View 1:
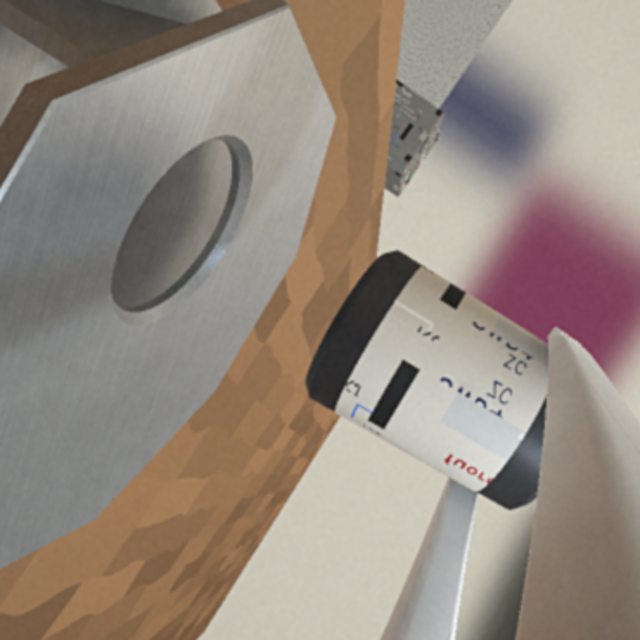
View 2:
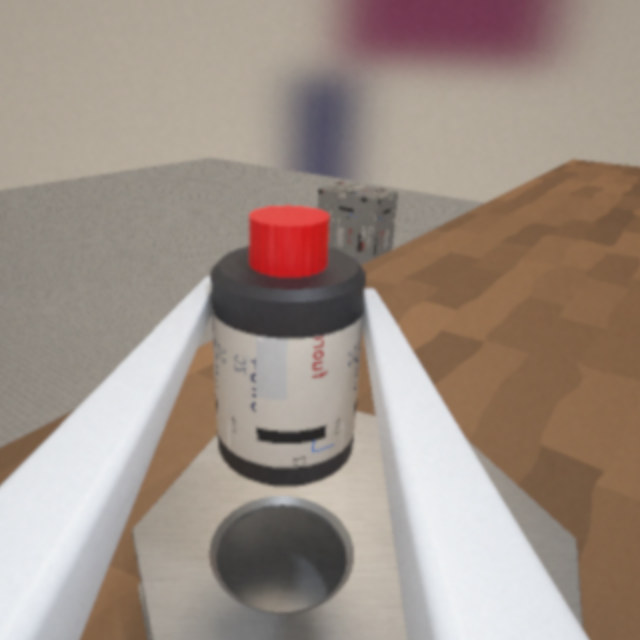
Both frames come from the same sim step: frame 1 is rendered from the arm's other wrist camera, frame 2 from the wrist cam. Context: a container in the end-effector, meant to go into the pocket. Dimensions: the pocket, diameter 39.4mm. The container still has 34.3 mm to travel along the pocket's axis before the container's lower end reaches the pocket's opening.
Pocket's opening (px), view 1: (189, 234)
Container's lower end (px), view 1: (347, 320)
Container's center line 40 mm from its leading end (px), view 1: (501, 411)
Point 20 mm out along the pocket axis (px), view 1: (279, 288)
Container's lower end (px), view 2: (285, 445)
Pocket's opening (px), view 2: (282, 547)
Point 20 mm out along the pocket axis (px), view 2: (283, 496)
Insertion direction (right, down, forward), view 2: [-0.03, 0.92, 0.40]
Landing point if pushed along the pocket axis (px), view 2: (283, 535)
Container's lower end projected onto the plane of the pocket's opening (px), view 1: (202, 231)
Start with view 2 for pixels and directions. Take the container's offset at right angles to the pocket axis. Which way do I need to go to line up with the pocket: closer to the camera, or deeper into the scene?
Closer to the camera.
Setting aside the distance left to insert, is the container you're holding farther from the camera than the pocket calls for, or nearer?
Farther
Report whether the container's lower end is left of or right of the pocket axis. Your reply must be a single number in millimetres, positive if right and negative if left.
0
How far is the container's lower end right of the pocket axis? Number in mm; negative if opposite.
0
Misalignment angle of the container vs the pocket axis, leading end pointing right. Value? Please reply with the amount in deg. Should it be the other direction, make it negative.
1
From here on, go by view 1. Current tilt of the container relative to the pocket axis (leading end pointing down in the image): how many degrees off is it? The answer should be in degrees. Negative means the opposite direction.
1
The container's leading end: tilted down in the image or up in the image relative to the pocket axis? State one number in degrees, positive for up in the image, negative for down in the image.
-1
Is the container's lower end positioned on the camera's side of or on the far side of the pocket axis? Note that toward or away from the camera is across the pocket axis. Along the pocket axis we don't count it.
Far side
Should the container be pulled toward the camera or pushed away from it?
pulled
